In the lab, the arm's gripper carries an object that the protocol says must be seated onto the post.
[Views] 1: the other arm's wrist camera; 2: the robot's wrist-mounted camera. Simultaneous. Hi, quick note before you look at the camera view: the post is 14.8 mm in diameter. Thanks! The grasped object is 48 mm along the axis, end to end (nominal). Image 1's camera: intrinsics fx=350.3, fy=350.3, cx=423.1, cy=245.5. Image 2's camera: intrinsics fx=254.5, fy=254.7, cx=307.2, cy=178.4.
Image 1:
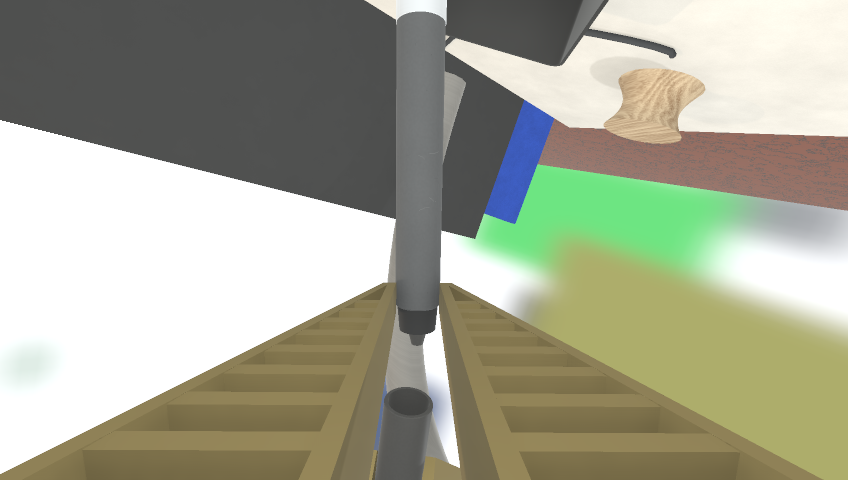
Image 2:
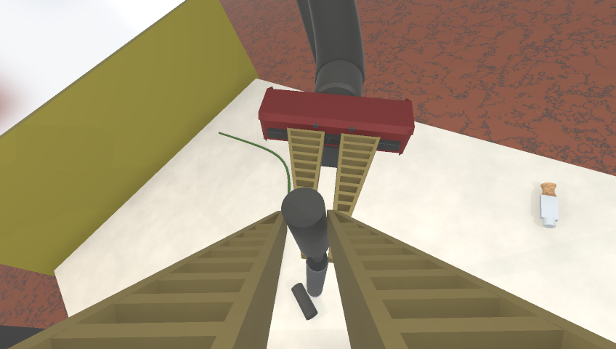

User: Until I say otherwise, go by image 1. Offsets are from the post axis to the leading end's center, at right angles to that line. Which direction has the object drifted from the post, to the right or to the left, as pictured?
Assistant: It has drifted to the left.
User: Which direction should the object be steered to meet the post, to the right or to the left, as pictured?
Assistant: It should be steered to the right.
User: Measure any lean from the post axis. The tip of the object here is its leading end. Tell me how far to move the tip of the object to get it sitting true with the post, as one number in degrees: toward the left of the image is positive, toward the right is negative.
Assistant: 6°
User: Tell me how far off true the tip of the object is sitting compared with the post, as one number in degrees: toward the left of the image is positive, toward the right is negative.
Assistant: -6°
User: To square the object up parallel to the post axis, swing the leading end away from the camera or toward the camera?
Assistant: away
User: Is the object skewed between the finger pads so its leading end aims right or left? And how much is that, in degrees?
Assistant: 7° right
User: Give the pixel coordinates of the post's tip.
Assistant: [417, 343]
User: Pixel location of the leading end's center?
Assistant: [408, 401]
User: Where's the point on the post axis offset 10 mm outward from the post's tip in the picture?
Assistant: [416, 368]
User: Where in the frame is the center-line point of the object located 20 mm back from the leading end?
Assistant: [402, 446]
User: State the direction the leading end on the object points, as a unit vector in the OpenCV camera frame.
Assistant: [0.13, -0.97, -0.20]
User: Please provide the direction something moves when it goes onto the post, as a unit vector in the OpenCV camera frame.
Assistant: [0.01, -0.99, -0.14]
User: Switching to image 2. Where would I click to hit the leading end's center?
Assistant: [314, 241]
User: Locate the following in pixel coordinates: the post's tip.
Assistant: [317, 254]
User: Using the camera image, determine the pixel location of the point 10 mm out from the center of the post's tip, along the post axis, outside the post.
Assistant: [318, 248]
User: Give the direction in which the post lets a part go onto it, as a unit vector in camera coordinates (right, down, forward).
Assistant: [0.00, 0.56, 0.83]
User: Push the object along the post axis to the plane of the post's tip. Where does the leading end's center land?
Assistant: [313, 254]
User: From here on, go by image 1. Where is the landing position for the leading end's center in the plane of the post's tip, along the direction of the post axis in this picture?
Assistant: [409, 342]
